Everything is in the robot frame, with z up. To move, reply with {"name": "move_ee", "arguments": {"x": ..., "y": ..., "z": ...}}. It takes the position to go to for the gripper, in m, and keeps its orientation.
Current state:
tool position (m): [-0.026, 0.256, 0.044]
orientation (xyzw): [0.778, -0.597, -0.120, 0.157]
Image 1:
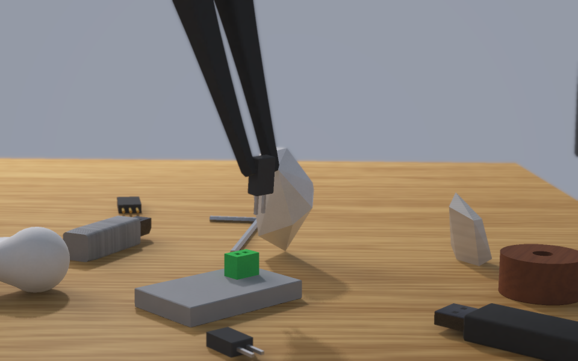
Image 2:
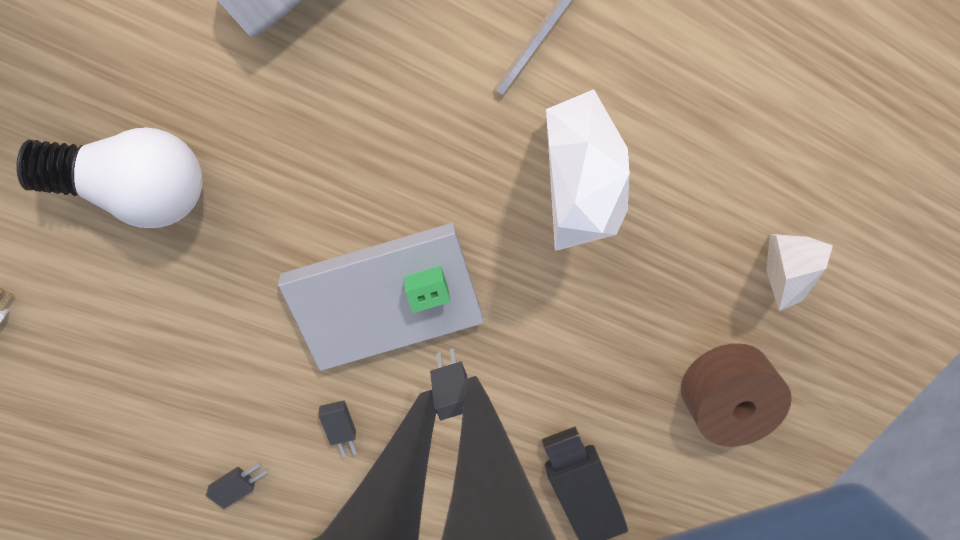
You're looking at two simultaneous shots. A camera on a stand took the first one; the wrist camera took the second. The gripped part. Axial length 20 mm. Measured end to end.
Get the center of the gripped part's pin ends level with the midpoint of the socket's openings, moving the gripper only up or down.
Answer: {"name": "move_ee", "arguments": {"x": -0.026, "y": 0.256, "z": 0.029}}
